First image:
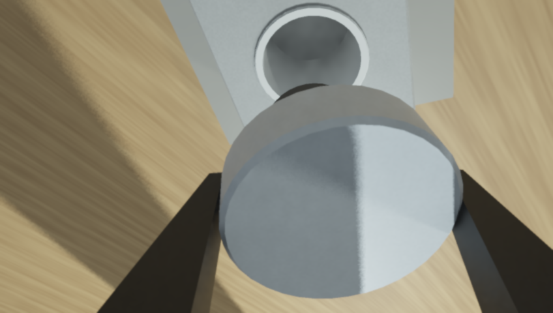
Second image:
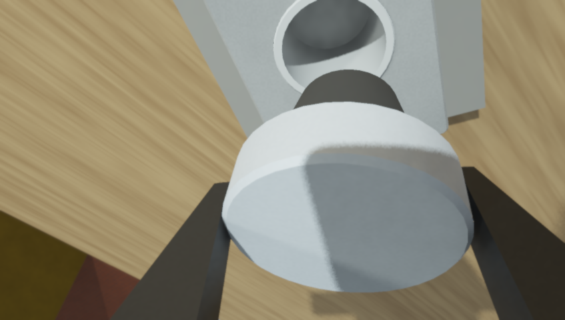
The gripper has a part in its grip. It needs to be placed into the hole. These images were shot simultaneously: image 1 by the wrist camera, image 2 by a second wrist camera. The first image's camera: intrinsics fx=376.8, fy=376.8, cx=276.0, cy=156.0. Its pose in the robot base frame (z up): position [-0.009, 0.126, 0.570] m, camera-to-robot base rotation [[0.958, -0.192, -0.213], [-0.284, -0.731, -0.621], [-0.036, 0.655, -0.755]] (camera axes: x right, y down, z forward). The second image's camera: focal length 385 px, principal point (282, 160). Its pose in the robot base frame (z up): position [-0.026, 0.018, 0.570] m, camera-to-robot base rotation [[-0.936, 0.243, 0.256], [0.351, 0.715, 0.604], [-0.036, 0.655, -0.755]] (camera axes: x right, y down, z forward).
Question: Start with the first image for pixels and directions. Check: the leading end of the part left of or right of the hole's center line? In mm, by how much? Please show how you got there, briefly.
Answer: Leading end at (310, 126), hole at (311, 64)
Gap along the axis ≈ 33.2 mm
Pushed straight in, it lands at (307, 64)
Its miss has a component of 3.8 px left
Scale that way ≈ 3.15 px/mm
Offset = 3.8 / 3.15 = 1.2 mm
Answer: 1.2 mm left
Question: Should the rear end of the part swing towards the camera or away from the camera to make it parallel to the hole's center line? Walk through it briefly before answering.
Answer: Leading end at (310, 126)
30 mm back along its center line: (336, 206)
If it were straight, that would be at (316, 218)
The difference has a component of 10.1 px towards the camera
At about 3.46 px/mm, that's 10.1 / 3.46 = 2.9 mm
Its rear end leans asin(2.9 / 30) = 6° that way, so its leading end points away from the camera
Answer: Away
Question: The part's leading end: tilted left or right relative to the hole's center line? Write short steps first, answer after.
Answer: Leading end at (310, 126)
30 mm back along its center line: (336, 206)
If it were straight, that would be at (316, 218)
The difference has a component of 20.8 px right
At about 5.3 px/mm, that's 20.8 / 5.3 = 3.9 mm
Its rear end leans asin(3.9 / 30) = 7° that way, so its leading end points left
Answer: Left
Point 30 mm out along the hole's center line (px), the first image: (315, 119)
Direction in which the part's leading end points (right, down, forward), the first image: [-0.08, -0.56, 0.82]
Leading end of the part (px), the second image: (347, 110)
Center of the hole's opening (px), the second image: (333, 49)
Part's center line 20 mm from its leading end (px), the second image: (344, 175)
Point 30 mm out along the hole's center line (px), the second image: (341, 103)
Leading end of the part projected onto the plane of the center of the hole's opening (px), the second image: (337, 49)
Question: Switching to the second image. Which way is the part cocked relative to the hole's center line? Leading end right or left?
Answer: Right
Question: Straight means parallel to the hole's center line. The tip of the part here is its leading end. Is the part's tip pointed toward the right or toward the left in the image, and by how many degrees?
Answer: Toward the right, 8°
